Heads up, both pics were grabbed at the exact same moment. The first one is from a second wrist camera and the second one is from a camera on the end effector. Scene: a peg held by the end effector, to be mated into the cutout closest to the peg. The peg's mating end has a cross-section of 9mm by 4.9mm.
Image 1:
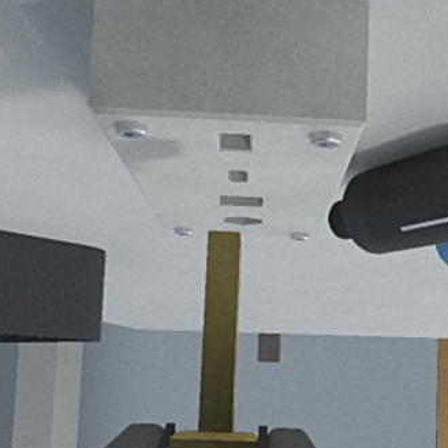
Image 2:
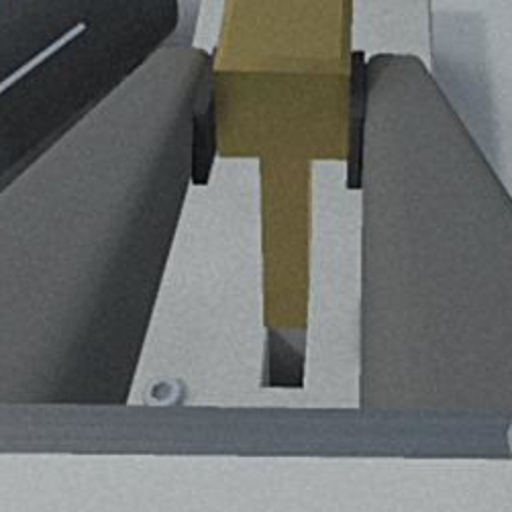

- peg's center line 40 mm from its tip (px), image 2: (286, 48)
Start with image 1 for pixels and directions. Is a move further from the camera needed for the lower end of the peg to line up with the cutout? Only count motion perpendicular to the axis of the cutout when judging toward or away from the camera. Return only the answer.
yes
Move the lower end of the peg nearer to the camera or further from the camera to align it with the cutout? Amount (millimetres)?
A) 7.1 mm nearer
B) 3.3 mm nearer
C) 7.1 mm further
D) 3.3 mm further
D
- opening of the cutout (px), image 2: (285, 353)
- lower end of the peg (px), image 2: (288, 294)
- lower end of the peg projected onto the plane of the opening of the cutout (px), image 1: (230, 136)
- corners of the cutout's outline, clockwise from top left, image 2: (268, 321), (308, 322), (303, 386), (261, 386)
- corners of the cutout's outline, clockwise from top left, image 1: (216, 133), (249, 135), (250, 152), (219, 150)
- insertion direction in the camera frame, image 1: [0.03, -0.99, 0.10]
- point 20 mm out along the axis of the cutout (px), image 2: (285, 249)
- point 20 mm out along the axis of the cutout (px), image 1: (228, 264)
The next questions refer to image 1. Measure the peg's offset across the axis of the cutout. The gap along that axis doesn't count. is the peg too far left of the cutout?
yes
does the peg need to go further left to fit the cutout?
no
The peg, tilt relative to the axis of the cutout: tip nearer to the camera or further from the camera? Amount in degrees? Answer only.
further, 2°
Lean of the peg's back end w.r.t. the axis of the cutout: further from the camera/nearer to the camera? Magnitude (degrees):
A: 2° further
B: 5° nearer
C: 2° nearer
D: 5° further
C
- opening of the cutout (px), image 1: (234, 143)
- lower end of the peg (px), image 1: (225, 237)
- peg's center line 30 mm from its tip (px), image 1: (216, 430)
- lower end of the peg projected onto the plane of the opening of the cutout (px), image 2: (288, 377)
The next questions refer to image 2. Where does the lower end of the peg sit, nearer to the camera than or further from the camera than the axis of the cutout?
nearer
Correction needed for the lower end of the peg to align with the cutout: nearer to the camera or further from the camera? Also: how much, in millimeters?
further, 3.4 mm
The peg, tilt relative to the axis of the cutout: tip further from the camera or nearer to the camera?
further
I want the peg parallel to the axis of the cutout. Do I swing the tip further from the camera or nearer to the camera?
nearer
